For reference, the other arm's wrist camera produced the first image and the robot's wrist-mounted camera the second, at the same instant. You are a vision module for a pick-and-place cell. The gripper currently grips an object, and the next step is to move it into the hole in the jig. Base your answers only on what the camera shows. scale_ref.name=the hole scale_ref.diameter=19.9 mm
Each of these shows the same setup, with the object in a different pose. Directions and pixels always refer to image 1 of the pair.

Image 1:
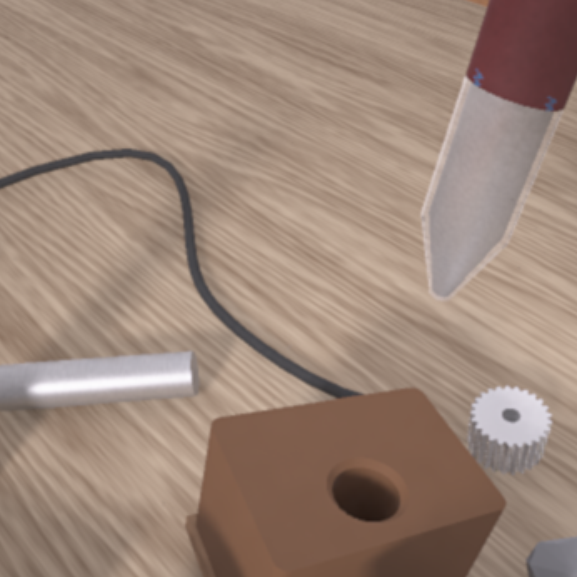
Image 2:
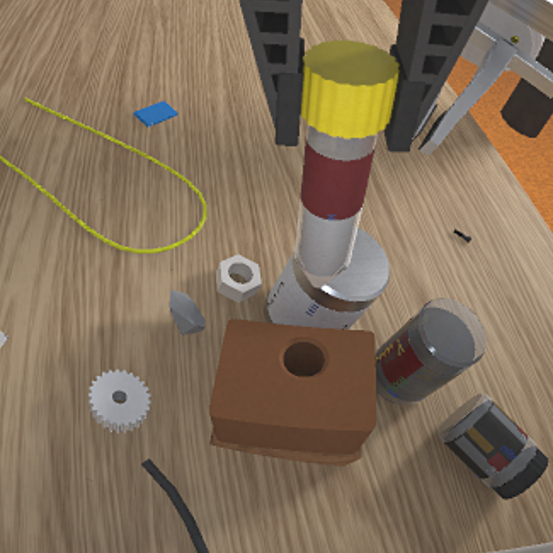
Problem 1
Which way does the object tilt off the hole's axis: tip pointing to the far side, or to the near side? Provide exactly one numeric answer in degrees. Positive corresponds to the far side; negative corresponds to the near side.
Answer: 0
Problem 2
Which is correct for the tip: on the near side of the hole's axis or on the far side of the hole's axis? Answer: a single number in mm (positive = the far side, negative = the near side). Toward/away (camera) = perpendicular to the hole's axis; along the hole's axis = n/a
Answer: 0.0
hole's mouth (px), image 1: (368, 489)
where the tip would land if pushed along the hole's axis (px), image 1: (368, 489)
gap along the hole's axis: 65.6 mm

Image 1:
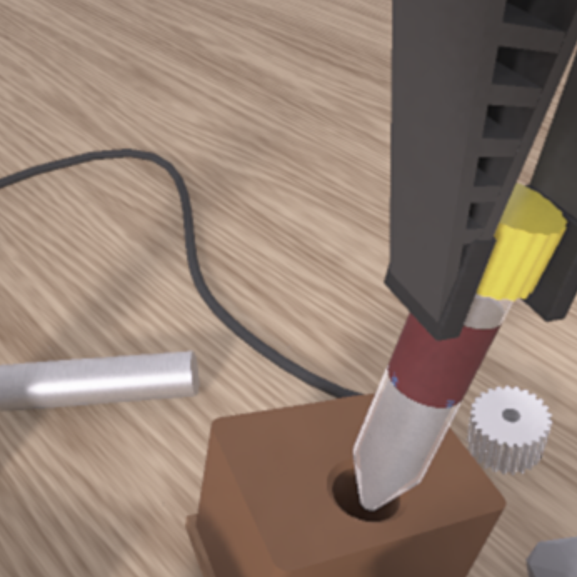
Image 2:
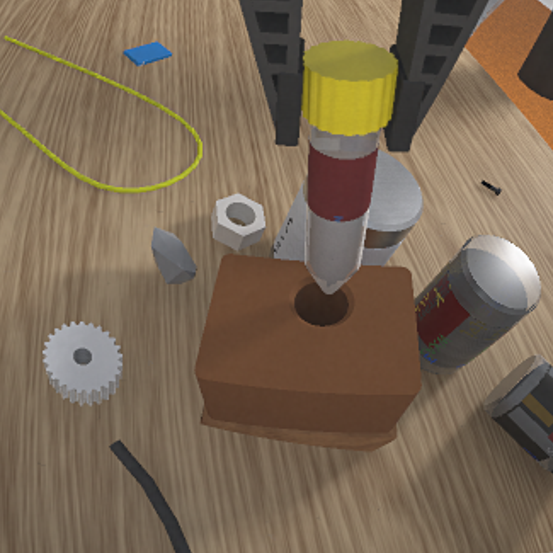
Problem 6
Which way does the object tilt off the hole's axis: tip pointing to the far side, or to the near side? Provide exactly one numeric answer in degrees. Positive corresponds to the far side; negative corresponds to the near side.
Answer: 0
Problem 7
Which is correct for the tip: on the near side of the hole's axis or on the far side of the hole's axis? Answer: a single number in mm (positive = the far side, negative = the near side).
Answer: -5.2
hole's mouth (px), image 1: (368, 489)
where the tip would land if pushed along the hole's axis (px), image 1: (369, 504)
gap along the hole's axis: 0.7 mm

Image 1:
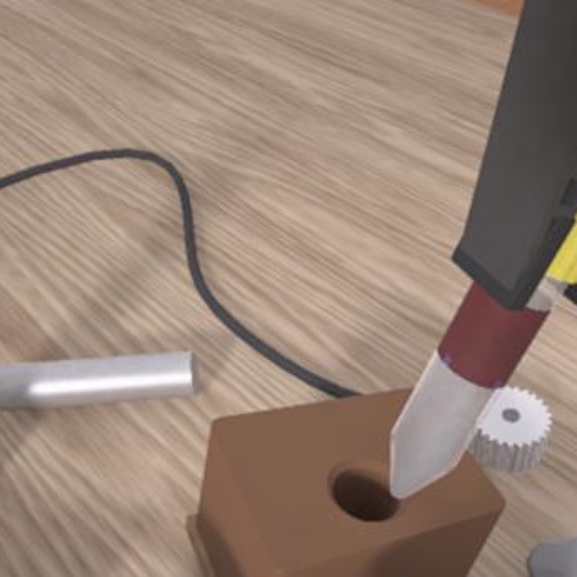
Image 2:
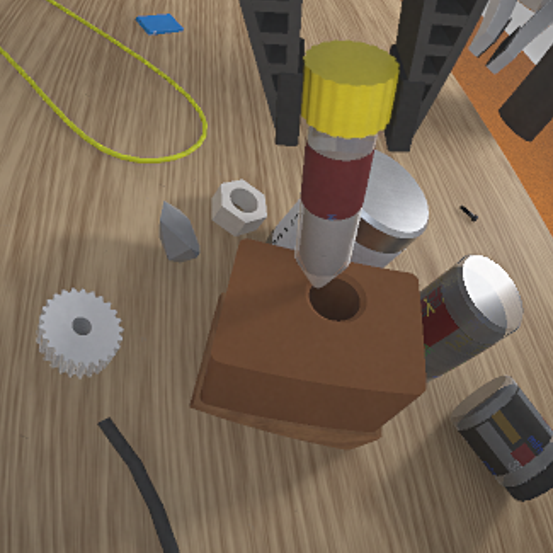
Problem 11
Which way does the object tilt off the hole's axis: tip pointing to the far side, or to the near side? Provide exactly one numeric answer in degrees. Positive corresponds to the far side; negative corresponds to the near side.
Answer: -8
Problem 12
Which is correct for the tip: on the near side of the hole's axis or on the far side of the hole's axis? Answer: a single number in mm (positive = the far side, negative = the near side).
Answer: 2.5
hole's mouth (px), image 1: (368, 489)
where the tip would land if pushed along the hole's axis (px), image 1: (397, 493)
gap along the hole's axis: 0.6 mm

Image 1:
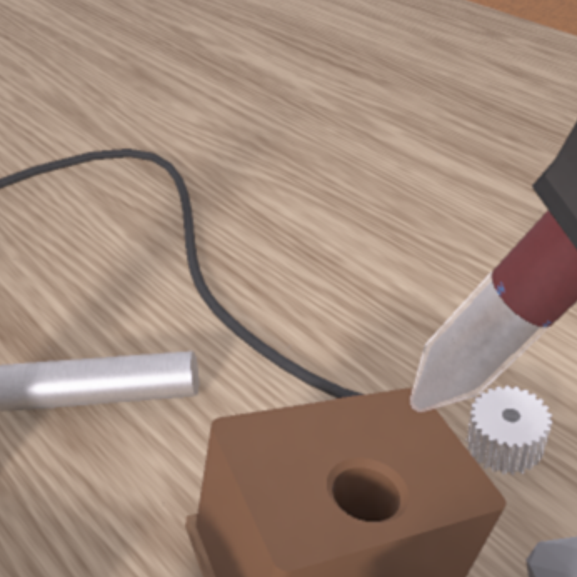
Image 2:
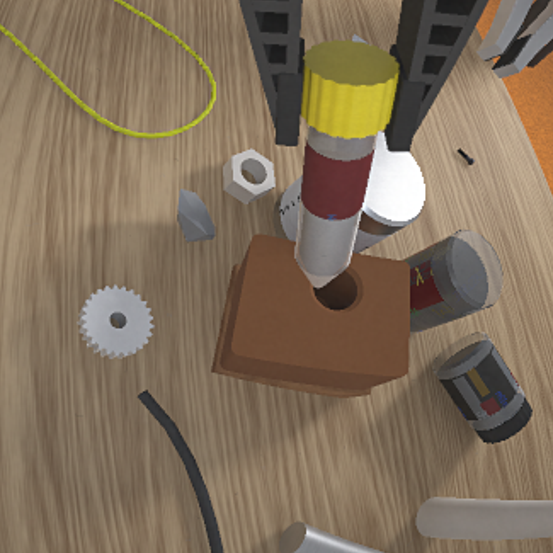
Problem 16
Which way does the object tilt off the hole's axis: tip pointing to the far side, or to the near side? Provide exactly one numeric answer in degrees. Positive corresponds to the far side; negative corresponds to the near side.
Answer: 2
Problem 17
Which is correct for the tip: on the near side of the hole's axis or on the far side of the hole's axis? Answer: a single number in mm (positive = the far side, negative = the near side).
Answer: 15.7
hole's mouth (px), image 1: (368, 489)
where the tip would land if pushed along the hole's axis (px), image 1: (396, 458)
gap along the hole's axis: 21.9 mm

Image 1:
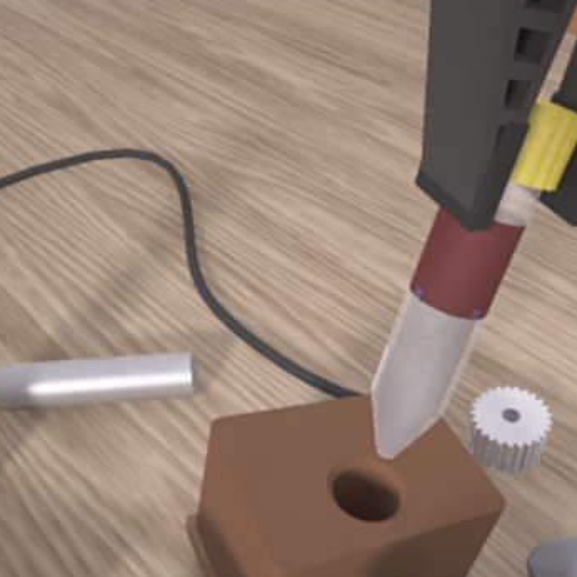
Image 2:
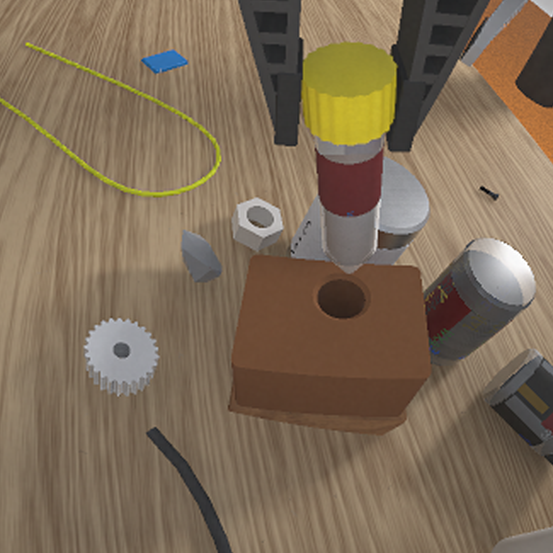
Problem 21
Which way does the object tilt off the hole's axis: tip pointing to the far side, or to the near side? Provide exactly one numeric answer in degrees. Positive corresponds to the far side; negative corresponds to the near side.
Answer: -10
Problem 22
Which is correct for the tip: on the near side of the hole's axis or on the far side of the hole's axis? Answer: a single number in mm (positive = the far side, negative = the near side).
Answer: -1.8
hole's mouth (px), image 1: (368, 489)
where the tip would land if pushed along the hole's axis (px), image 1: (370, 494)
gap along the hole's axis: 16.8 mm

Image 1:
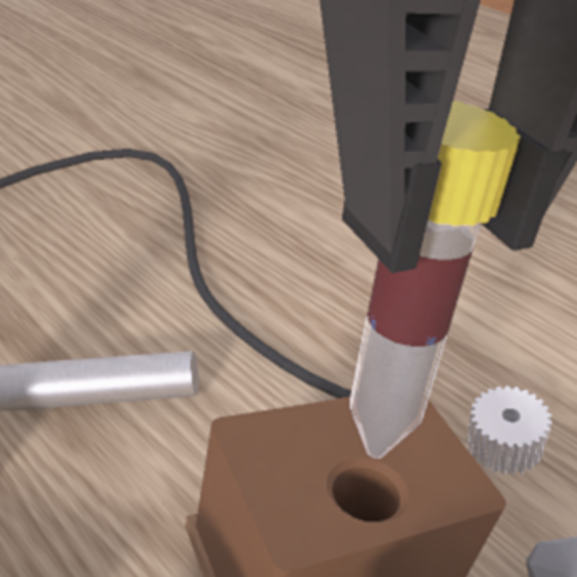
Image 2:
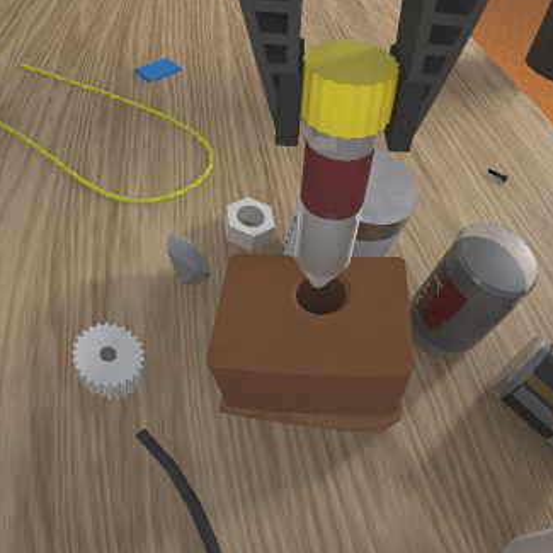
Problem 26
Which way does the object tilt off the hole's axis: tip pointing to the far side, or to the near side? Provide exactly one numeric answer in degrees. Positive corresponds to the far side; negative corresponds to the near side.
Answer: 4
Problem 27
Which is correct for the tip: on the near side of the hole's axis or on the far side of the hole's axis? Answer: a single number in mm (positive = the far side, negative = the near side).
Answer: 3.3
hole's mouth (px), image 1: (368, 489)
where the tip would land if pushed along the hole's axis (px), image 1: (365, 479)
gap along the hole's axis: 11.1 mm
